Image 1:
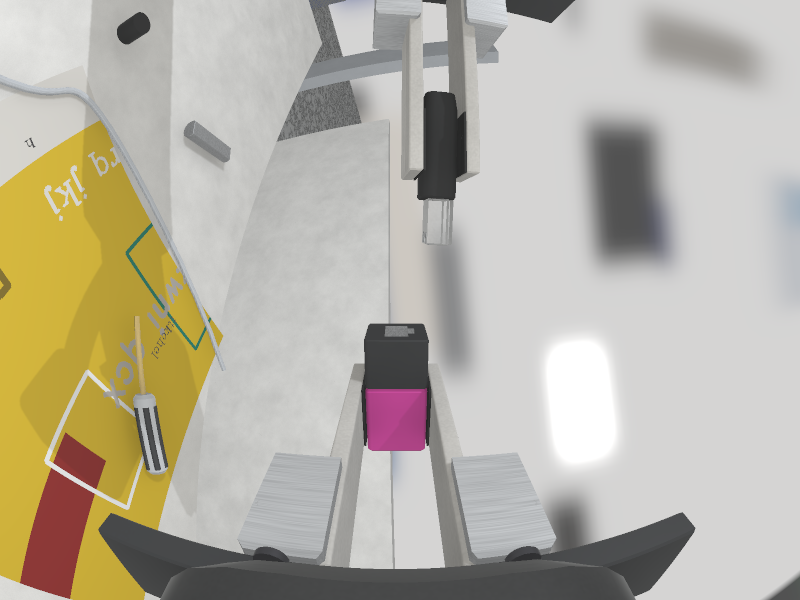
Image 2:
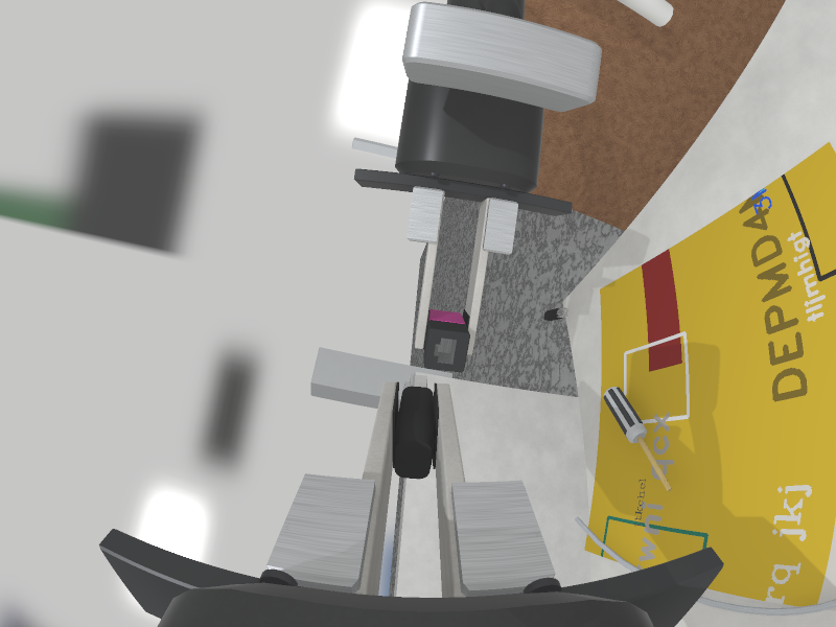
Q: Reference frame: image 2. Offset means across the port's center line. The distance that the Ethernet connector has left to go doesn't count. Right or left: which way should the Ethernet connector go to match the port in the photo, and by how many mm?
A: Right, 13.8 mm
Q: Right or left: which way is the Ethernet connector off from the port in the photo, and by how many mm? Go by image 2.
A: Left, 13.8 mm
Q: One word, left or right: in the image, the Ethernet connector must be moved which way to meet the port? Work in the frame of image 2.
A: right
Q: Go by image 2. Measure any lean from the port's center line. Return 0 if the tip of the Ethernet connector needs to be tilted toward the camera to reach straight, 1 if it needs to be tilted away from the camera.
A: 0
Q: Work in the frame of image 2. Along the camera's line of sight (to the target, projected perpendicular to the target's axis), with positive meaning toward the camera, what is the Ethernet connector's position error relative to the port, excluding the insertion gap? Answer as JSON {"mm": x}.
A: {"mm": -4.6}
